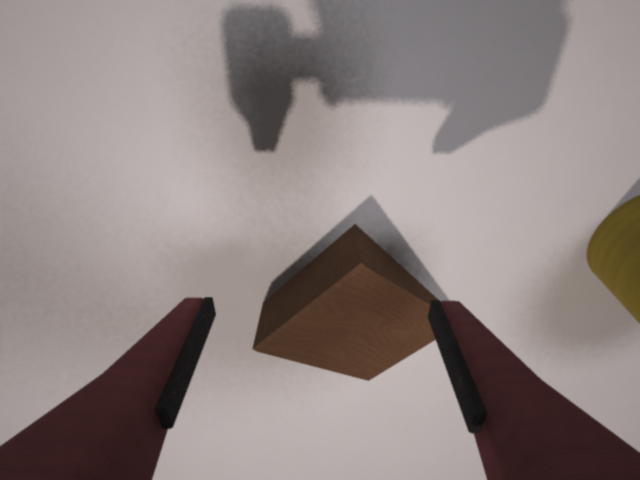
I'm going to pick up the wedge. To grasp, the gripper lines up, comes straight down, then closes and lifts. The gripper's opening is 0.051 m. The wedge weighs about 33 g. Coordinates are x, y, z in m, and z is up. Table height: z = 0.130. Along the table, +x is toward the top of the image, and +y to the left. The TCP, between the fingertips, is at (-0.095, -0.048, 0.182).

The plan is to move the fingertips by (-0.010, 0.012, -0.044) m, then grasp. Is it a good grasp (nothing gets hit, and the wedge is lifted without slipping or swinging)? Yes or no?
No
